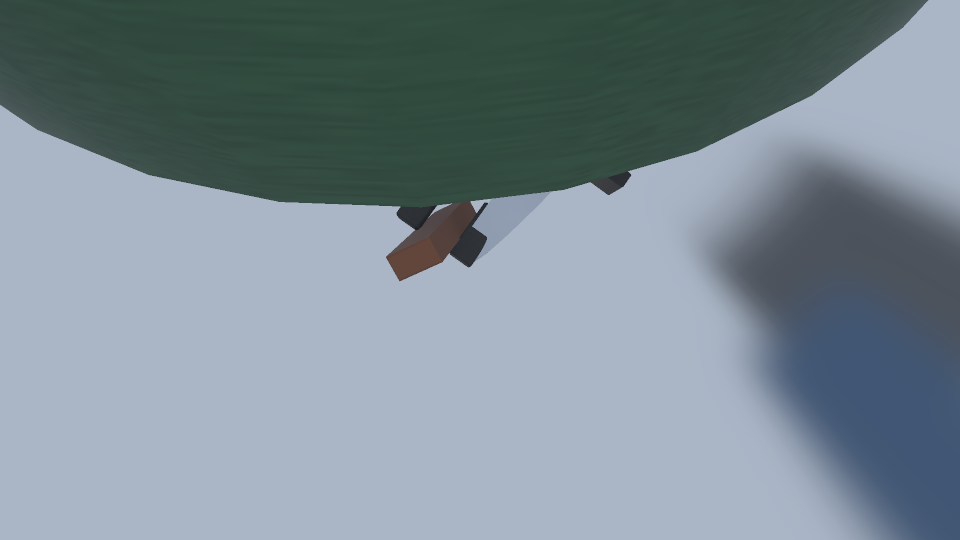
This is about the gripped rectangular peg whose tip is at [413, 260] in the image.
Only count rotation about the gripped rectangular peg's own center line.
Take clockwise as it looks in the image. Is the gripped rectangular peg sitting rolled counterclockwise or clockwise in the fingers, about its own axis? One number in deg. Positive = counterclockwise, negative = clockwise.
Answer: -29
